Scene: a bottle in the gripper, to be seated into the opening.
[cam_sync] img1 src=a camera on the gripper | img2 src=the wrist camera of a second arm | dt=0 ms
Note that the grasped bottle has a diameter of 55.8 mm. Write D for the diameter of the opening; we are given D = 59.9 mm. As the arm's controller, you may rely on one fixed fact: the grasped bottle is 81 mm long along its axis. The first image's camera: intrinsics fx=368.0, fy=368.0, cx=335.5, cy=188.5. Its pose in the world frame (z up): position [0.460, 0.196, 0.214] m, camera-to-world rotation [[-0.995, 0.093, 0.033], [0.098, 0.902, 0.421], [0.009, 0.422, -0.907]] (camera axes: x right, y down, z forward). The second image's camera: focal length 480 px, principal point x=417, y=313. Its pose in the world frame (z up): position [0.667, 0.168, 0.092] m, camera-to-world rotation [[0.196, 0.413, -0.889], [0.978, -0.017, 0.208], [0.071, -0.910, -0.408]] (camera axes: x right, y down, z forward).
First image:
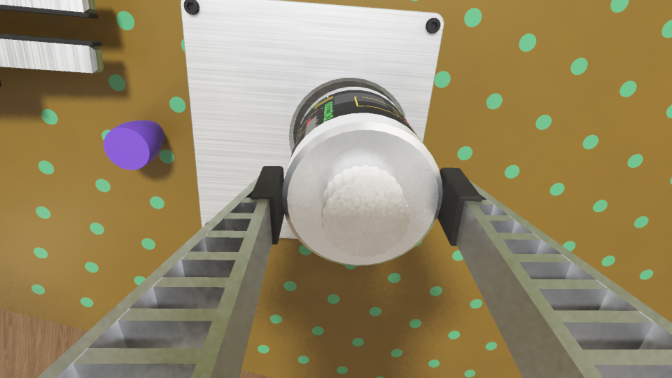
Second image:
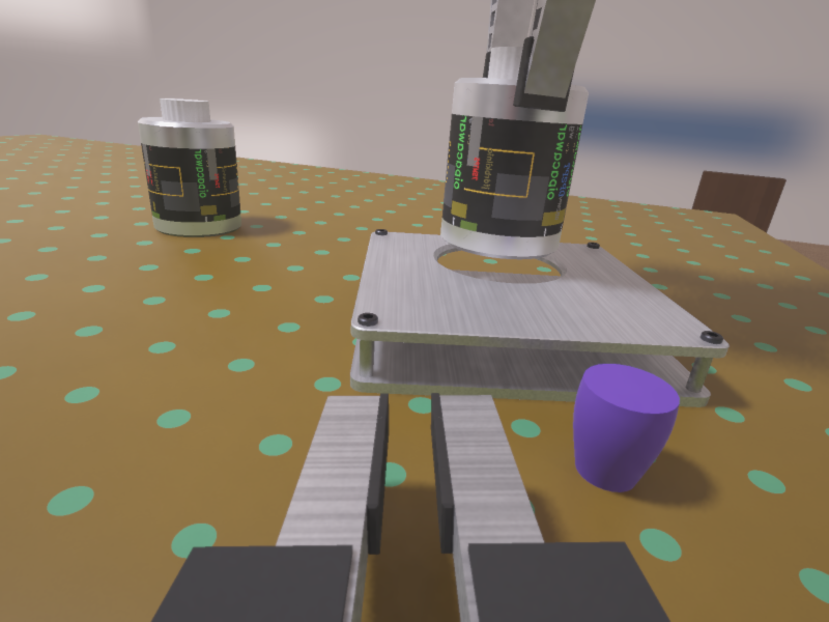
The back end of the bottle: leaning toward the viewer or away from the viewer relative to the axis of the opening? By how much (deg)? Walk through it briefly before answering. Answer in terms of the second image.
If it were straight, the bottle would be seen about 75° from end-on
It's seen about 75° from end-on
Its back end leans 75 - 75 = 0°
Answer: 0°
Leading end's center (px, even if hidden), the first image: x=352, y=141
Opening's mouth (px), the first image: x=348, y=139
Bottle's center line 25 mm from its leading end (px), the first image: x=355, y=158
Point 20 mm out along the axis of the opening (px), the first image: x=350, y=151
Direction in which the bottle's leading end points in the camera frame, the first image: [-0.01, -0.42, 0.91]
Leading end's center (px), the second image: x=498, y=242
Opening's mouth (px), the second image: x=499, y=260
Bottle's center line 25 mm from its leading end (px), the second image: x=505, y=189
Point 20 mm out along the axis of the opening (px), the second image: x=505, y=219
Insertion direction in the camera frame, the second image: [-0.07, 0.91, 0.41]
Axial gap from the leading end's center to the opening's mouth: 8.2 mm
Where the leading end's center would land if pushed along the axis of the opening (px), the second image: x=495, y=258
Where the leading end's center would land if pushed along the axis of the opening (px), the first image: x=351, y=136

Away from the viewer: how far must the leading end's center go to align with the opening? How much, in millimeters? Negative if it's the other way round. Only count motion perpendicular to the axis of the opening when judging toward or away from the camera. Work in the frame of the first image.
1.0
